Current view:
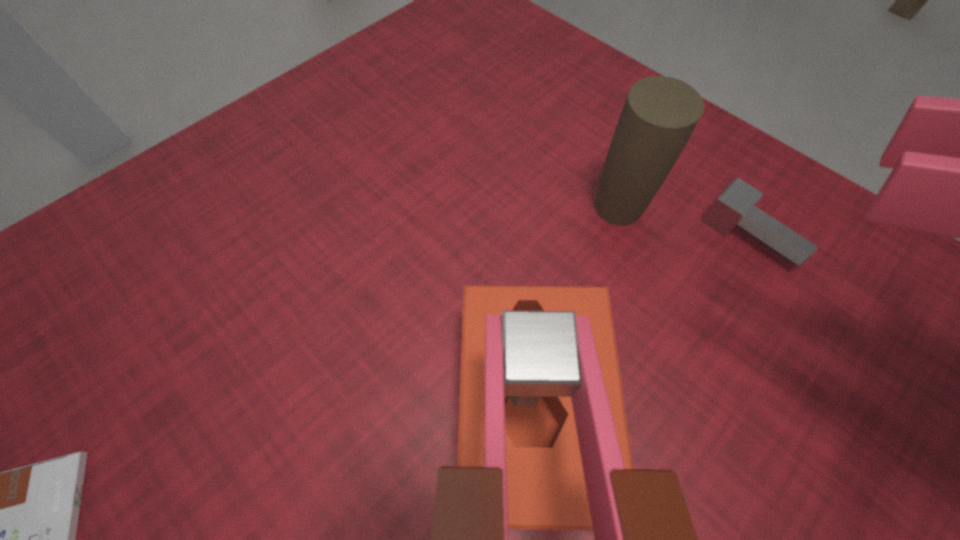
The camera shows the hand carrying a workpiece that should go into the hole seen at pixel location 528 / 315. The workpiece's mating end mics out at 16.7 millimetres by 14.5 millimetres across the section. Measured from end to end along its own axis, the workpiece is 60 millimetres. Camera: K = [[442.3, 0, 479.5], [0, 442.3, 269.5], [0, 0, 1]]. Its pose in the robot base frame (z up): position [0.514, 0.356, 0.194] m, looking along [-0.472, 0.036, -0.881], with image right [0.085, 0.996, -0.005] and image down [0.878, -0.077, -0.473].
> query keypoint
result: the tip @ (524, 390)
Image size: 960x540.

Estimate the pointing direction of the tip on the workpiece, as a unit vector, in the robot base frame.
[0.00, 0.00, -1.00]
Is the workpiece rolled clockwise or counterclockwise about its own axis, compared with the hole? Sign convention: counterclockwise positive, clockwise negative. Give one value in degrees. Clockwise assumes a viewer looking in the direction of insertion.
0
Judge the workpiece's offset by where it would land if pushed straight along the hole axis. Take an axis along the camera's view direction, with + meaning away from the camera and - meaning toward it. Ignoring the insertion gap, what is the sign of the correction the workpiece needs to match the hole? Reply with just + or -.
+
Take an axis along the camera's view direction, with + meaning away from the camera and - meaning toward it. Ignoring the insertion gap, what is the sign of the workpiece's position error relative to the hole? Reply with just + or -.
-
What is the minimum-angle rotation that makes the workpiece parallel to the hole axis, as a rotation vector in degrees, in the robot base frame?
[0, 0, 0]
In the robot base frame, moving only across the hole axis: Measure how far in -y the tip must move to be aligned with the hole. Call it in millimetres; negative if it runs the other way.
-7
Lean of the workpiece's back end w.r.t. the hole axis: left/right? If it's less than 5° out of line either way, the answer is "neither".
neither
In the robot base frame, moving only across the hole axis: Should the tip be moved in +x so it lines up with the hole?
no
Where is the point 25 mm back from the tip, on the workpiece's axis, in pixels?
(530, 374)
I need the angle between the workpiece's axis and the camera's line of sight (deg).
14
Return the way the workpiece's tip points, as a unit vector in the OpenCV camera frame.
[0.00, 0.47, 0.88]
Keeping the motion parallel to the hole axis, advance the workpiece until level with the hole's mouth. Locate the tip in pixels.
(524, 391)
